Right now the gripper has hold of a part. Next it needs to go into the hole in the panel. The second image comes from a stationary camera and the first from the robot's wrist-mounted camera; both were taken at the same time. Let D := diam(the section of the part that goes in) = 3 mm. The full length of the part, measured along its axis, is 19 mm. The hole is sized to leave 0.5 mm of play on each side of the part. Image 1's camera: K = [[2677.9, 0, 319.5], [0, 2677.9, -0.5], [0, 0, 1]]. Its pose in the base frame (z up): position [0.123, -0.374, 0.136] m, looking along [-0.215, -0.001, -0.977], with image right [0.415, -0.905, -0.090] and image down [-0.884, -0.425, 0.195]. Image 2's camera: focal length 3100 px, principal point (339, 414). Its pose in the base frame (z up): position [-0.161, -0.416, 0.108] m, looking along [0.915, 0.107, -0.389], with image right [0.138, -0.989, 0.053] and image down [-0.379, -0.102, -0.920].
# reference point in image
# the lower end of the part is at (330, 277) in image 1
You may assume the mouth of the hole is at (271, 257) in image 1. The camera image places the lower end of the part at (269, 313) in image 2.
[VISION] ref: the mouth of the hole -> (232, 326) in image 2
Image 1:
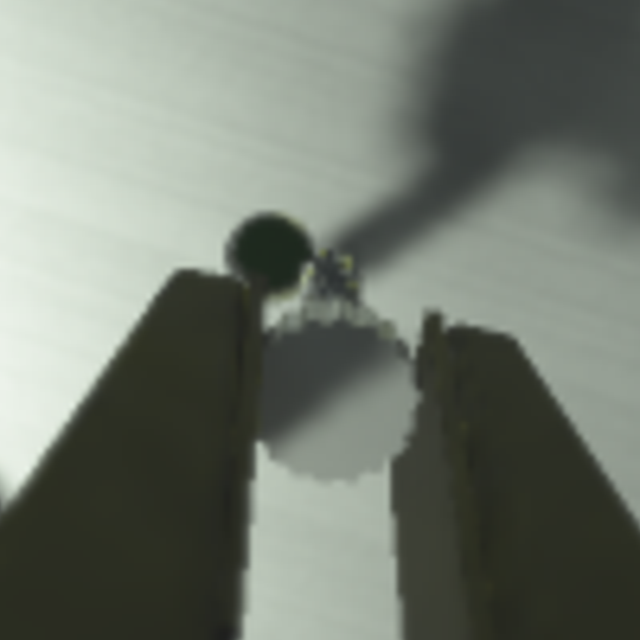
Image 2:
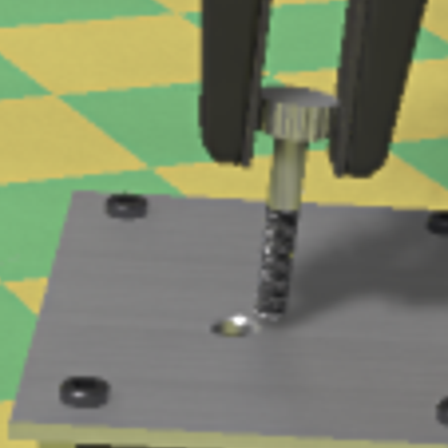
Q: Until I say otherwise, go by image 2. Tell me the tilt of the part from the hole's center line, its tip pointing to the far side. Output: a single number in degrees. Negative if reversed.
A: -3
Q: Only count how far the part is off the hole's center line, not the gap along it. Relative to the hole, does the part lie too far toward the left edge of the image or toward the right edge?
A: It lies too far toward the right edge.
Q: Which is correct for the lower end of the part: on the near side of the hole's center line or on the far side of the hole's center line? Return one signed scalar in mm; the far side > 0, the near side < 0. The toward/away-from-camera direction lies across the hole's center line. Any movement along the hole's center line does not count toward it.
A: 0
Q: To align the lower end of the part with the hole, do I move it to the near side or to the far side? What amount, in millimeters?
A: 0 mm
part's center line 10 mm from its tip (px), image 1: (331, 337)
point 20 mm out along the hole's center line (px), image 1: (219, 396)
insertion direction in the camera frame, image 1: [0.09, -0.20, 0.98]
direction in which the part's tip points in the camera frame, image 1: [0.00, -0.16, 0.99]
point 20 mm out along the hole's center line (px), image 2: (242, 102)
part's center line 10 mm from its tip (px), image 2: (283, 201)
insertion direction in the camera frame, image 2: [-0.05, 0.92, 0.39]
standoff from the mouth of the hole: 1 mm
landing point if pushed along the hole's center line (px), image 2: (268, 327)
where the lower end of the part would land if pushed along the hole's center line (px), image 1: (333, 269)
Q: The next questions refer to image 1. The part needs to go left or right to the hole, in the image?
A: Left
